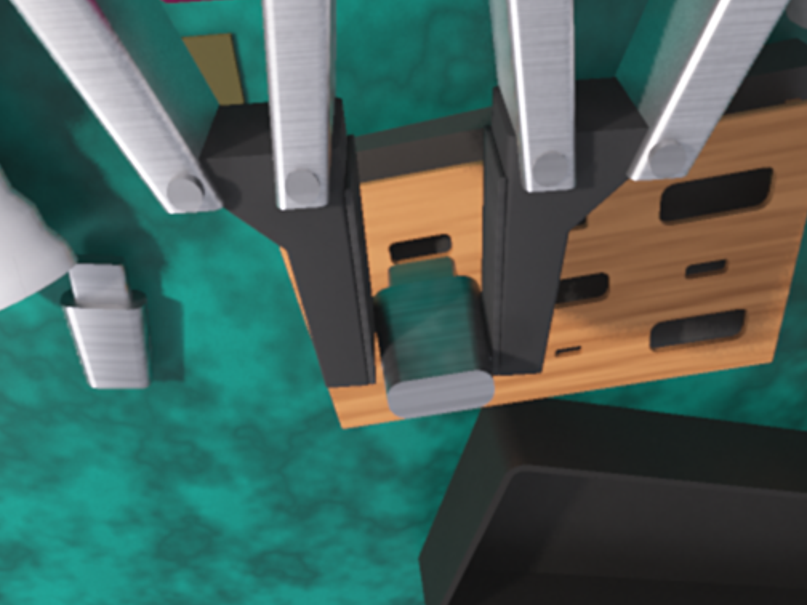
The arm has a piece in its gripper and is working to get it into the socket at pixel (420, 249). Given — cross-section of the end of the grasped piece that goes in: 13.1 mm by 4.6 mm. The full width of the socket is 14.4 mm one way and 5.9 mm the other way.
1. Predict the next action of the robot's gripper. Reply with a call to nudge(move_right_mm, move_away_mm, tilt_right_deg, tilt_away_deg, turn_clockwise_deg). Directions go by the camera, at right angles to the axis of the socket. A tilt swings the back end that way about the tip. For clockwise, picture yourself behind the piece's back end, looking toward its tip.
nudge(0.3, 9.9, -2, 0, -2)

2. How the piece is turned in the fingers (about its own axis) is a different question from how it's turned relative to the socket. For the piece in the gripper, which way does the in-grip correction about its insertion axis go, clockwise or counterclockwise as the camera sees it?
clockwise

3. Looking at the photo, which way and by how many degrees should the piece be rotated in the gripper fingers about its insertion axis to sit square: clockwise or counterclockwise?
clockwise, 5°
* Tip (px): [421, 270]
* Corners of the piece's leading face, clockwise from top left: [387, 266], [452, 255], [454, 275], [391, 285]
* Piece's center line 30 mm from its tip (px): [436, 369]
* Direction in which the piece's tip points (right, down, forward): [-0.08, -0.71, 0.70]
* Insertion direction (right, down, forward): [-0.04, -0.72, 0.69]
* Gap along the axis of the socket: 24 mm
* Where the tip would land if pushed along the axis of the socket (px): [415, 208]
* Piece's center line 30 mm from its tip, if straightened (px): [430, 370]
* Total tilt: 2 degrees
